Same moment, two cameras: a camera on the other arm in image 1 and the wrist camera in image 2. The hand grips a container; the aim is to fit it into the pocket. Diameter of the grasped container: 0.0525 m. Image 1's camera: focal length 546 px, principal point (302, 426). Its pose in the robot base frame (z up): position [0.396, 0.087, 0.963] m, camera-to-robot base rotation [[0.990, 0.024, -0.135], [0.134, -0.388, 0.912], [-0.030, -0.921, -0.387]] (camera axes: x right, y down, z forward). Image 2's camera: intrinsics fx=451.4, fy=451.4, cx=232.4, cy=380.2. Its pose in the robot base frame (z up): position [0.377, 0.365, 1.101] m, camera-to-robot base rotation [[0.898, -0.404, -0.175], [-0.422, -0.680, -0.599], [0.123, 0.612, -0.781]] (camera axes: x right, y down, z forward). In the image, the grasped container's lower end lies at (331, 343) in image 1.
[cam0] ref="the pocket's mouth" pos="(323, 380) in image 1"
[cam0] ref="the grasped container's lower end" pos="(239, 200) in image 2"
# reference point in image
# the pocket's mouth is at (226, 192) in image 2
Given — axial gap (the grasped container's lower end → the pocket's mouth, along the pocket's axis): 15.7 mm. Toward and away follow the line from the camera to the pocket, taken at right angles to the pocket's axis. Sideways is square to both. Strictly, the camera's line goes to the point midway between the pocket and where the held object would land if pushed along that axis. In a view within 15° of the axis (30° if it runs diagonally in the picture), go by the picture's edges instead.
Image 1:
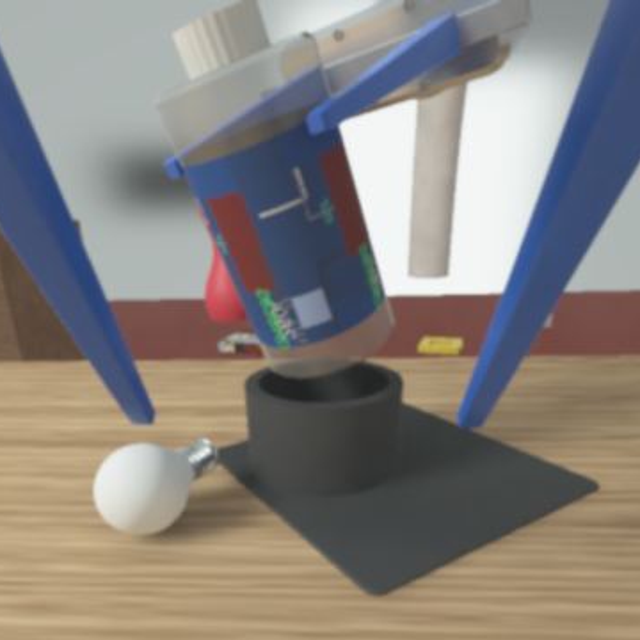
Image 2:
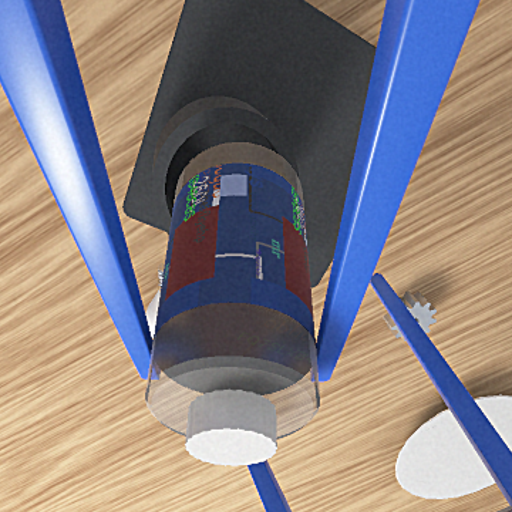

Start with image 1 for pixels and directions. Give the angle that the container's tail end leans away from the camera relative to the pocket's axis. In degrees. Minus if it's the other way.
-13
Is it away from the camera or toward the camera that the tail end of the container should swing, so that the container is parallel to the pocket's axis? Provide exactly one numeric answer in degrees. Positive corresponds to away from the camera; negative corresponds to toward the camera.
13
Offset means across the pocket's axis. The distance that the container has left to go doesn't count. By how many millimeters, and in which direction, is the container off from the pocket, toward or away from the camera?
1.0 mm toward the camera
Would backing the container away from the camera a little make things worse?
No
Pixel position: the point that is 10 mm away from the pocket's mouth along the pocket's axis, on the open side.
(322, 356)
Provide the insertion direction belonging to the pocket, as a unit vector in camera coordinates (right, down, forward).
[0.03, 0.92, 0.39]
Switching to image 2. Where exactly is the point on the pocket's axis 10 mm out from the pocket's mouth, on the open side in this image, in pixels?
(229, 199)
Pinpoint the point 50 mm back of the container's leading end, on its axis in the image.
(236, 289)
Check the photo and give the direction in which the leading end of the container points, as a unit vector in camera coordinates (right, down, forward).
[0.03, -0.85, 0.53]
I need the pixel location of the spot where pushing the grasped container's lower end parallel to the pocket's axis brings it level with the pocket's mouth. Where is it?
(234, 190)
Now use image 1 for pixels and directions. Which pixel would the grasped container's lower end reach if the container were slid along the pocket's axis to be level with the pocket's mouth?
(331, 380)
